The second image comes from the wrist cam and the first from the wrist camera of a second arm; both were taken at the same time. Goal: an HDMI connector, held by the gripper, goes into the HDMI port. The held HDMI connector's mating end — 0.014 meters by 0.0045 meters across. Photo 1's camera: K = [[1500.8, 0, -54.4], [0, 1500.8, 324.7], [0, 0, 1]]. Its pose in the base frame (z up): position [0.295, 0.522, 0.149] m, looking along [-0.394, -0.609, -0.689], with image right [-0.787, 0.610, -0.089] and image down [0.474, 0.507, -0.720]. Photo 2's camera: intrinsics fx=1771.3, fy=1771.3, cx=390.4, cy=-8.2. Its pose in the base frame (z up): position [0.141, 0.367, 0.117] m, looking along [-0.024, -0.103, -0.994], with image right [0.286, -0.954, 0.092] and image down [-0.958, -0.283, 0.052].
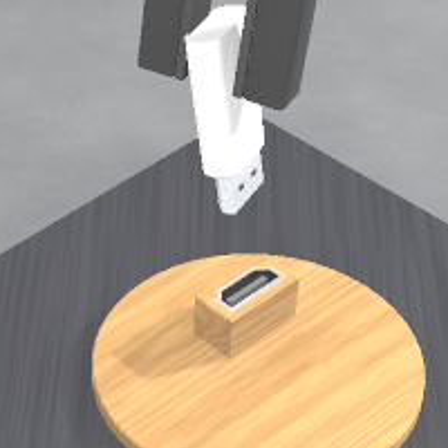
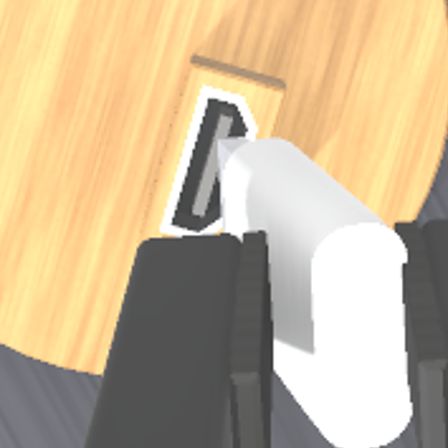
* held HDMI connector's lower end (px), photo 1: (239, 197)
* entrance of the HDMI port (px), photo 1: (247, 286)
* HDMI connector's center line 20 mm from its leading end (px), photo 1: (228, 109)
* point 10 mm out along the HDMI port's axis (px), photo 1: (249, 251)
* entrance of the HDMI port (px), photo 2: (212, 167)
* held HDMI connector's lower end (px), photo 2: (243, 207)
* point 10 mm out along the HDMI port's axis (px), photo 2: (211, 181)
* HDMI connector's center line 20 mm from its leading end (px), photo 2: (298, 267)
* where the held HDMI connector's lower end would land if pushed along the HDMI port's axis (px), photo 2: (241, 171)
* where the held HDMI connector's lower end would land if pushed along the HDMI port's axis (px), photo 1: (234, 279)

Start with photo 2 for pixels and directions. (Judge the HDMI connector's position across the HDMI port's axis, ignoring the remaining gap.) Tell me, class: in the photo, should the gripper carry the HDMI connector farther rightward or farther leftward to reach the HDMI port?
It should carry it farther leftward.

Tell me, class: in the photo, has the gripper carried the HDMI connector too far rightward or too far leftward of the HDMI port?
It has carried it too far rightward.

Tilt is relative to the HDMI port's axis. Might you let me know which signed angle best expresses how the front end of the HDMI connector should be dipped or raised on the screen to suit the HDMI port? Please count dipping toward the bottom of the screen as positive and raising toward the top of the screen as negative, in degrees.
+5.2°

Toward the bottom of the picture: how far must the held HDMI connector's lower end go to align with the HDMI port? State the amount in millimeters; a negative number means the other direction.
0

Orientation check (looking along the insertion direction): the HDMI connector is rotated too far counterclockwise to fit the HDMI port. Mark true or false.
True

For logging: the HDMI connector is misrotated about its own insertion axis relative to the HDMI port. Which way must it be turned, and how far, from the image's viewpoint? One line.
clockwise 20.2 degrees

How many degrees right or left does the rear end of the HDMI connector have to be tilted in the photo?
12.9° left.

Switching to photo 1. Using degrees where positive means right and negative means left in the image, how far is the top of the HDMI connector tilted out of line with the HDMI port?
-9.4°

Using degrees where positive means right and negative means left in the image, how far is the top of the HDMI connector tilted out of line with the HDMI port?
-9.4°
